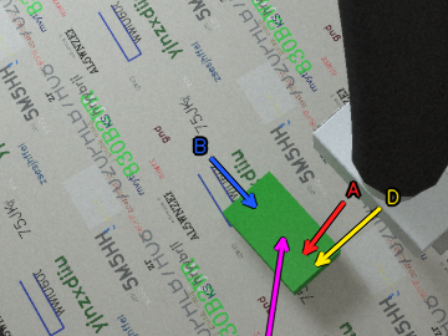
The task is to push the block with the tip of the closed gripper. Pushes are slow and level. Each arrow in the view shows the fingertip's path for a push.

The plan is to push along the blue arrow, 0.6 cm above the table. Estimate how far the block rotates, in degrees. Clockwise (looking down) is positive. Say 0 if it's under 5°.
0
